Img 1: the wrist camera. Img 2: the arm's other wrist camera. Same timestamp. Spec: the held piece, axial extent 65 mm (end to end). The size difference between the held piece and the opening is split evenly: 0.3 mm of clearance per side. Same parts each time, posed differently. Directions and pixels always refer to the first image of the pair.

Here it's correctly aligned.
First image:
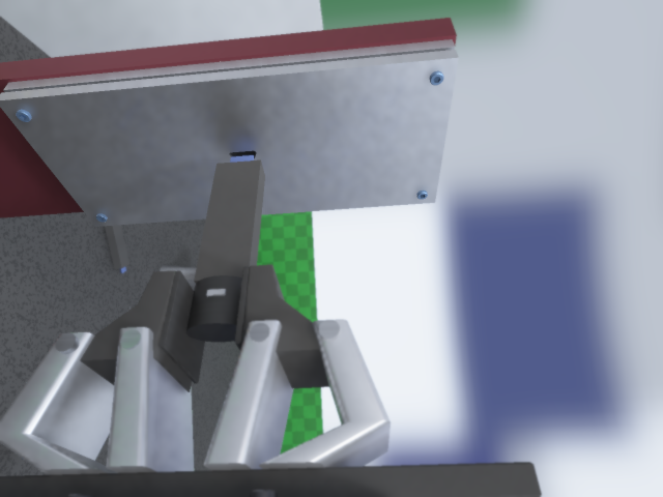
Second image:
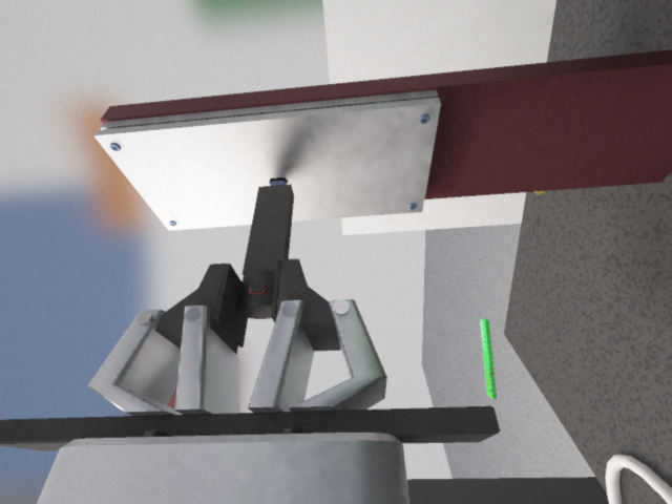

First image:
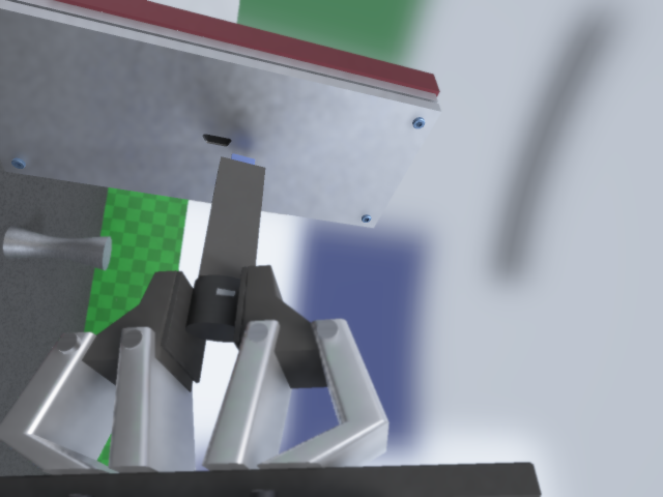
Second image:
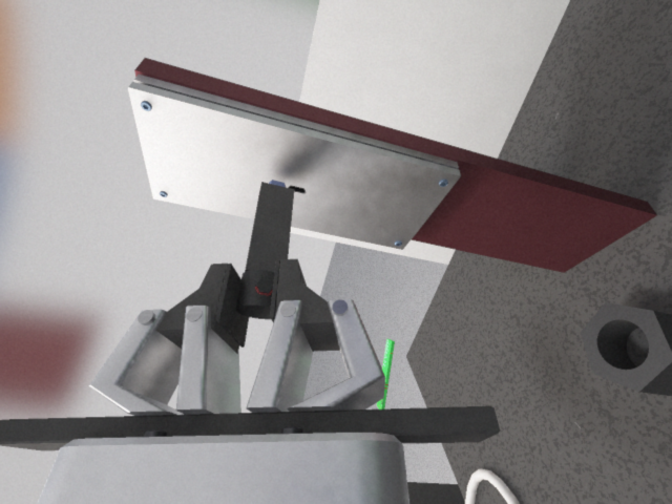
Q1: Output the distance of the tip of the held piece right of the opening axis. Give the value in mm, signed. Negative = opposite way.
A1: 9.2
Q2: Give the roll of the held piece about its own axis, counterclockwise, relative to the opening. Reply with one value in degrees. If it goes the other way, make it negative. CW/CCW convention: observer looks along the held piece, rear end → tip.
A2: -3
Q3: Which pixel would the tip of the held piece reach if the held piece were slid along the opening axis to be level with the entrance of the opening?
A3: [243, 154]
